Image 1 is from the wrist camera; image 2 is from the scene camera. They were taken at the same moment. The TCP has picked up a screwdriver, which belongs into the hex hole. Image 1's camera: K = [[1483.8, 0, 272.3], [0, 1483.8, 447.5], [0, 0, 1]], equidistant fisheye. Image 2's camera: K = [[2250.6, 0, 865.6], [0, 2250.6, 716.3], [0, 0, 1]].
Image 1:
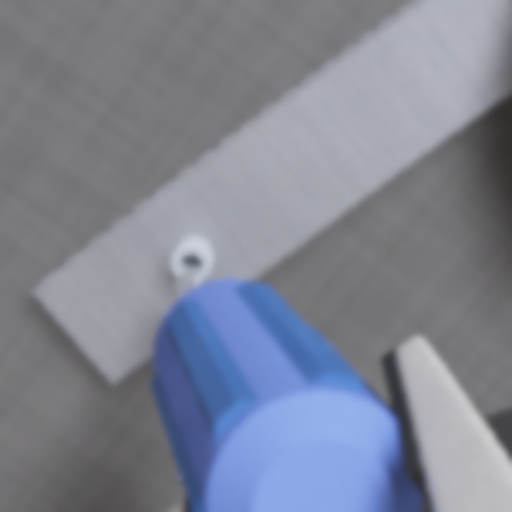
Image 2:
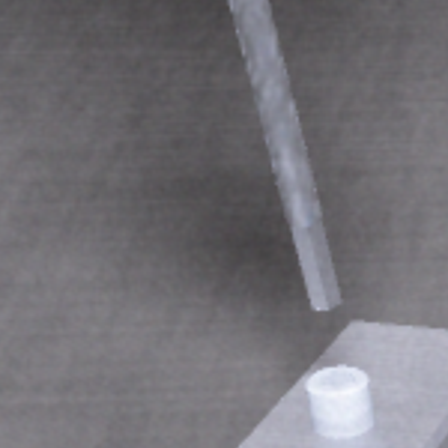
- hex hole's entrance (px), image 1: [191, 264]
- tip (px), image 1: [185, 282]
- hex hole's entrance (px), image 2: [336, 378]
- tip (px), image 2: [326, 302]
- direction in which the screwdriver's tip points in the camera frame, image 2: [0.04, 0.68, 0.73]
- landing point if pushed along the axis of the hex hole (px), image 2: [337, 376]
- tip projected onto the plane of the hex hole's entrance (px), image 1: [188, 266]

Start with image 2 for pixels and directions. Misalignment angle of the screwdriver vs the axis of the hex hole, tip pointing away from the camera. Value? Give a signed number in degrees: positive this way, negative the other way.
+11

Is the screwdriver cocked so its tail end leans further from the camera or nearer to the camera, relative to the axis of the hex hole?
nearer

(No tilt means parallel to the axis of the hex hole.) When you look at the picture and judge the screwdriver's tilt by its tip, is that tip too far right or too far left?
The tip is too far right.

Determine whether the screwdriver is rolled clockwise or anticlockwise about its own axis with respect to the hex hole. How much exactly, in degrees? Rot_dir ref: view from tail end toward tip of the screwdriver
Can't tell exactly from this view: somewhere between 15 degrees clockwise and 21 degrees anticlockwise. I'd look again from closer, or from another side.
